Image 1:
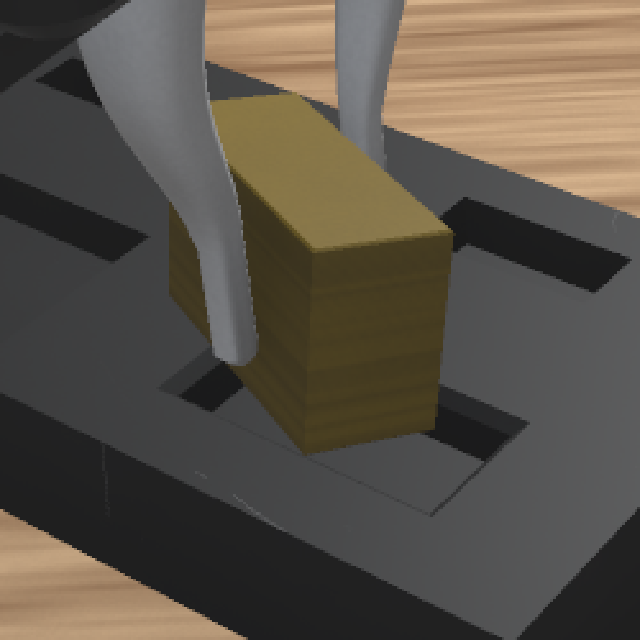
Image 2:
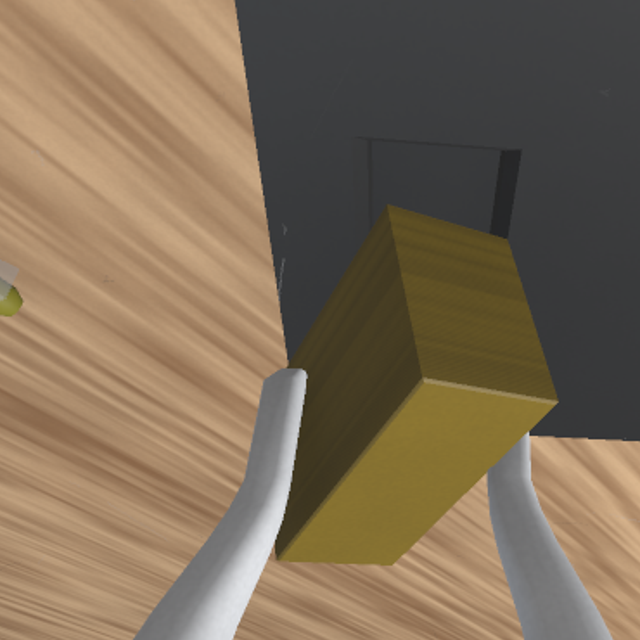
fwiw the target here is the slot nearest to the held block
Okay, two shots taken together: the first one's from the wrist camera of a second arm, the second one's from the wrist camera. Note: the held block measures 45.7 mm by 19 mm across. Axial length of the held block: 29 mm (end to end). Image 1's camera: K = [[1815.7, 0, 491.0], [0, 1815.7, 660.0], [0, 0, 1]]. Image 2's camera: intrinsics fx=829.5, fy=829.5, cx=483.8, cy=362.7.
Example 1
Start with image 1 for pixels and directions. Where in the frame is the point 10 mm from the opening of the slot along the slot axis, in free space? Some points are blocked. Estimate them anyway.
(334, 350)
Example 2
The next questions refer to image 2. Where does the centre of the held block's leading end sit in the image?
(377, 324)
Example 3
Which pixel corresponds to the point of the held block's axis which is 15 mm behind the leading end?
(391, 405)
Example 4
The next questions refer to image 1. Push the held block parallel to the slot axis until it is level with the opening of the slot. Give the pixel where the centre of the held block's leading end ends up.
(305, 432)
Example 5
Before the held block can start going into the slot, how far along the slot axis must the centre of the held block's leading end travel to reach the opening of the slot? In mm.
13 mm
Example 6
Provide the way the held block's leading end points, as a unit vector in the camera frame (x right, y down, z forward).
[-0.10, 0.78, 0.61]
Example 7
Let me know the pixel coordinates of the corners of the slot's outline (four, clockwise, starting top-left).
(175, 386), (261, 317), (511, 425), (429, 503)
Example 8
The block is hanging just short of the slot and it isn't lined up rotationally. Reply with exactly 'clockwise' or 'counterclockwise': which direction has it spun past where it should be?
clockwise
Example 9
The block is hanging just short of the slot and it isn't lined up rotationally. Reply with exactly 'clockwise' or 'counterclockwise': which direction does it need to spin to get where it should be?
counterclockwise
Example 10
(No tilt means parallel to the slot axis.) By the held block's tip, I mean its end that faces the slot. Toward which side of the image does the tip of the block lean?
Left
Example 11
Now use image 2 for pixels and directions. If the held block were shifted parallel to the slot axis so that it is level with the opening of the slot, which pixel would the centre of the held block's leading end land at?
(383, 264)
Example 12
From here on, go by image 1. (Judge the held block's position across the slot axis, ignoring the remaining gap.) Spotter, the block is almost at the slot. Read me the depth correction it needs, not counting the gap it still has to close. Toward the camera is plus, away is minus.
-5 mm
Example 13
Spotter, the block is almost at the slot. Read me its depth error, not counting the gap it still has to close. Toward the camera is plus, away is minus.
+5 mm
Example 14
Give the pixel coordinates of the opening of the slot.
(340, 405)
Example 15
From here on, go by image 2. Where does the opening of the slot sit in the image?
(429, 269)
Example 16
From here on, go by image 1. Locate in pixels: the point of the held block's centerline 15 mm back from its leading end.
(300, 261)
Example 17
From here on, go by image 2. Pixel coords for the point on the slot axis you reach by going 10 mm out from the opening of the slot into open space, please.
(427, 316)
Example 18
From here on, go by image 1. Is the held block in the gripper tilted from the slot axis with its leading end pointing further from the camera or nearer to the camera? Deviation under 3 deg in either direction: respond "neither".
Nearer
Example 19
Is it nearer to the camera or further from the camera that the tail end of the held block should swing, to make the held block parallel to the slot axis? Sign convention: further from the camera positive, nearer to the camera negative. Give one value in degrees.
-8
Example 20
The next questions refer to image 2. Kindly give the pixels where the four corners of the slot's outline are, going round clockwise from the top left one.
(366, 149), (506, 159), (477, 360), (370, 354)
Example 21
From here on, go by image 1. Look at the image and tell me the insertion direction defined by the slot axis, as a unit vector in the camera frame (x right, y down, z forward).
[0.03, 0.68, 0.74]
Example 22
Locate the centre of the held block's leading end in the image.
(296, 361)
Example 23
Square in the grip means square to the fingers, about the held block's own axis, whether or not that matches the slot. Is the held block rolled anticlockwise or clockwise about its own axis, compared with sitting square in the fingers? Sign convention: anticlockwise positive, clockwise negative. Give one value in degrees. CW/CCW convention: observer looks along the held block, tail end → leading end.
-31
